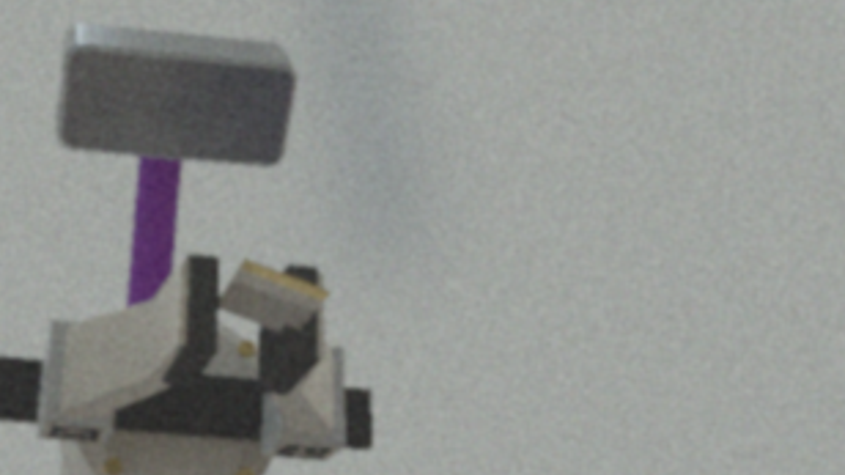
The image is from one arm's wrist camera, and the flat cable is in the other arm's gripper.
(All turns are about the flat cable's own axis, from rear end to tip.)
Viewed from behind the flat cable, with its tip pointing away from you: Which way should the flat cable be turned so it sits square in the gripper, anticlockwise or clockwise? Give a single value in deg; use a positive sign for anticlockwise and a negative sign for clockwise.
-16
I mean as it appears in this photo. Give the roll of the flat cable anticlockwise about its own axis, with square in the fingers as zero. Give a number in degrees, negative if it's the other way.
-16
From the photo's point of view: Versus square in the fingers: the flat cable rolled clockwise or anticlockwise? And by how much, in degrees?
clockwise, 16°
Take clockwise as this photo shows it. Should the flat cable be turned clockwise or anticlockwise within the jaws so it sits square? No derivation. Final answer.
anticlockwise
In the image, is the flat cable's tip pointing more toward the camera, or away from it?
toward
